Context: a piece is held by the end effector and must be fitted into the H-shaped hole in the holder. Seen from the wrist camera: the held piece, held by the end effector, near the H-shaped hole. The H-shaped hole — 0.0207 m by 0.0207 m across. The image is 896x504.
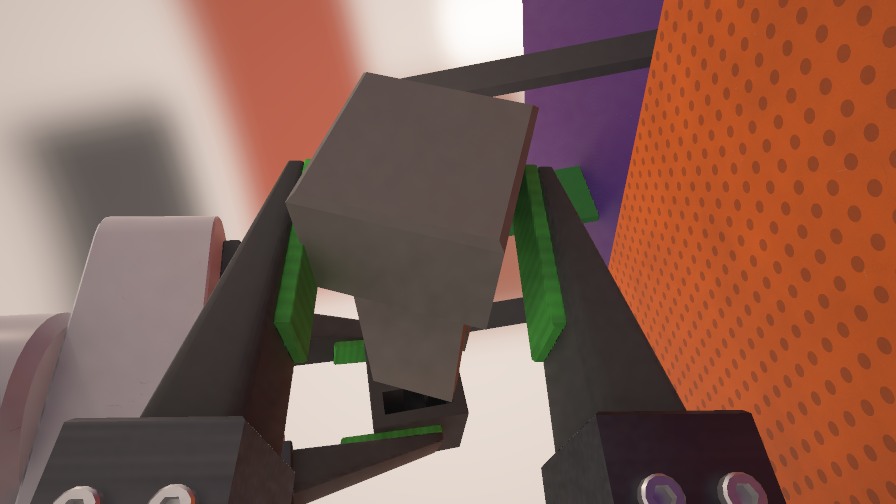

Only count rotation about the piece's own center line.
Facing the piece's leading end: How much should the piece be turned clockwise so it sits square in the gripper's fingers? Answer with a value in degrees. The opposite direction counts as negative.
+16
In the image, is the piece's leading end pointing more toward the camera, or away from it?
Away
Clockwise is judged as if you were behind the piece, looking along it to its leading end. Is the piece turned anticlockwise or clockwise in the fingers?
Clockwise
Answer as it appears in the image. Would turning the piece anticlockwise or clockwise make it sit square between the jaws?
Anticlockwise
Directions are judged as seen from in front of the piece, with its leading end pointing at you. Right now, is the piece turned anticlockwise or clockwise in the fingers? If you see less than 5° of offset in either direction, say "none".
Anticlockwise
